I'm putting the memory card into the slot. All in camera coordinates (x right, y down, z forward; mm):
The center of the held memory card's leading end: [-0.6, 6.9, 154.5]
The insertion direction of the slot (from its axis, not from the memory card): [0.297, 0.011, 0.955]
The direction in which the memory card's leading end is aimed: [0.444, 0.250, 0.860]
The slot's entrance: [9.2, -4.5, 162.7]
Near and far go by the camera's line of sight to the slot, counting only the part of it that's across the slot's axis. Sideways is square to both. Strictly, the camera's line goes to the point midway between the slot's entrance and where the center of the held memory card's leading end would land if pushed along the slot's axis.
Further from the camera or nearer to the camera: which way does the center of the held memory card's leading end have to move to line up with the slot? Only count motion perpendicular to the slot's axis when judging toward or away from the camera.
Nearer

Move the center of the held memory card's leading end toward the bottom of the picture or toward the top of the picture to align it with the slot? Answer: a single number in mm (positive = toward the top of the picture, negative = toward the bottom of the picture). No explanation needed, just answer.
12

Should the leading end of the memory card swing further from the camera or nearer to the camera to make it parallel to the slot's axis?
Further

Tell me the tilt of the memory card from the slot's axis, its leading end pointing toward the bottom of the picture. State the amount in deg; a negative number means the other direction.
14
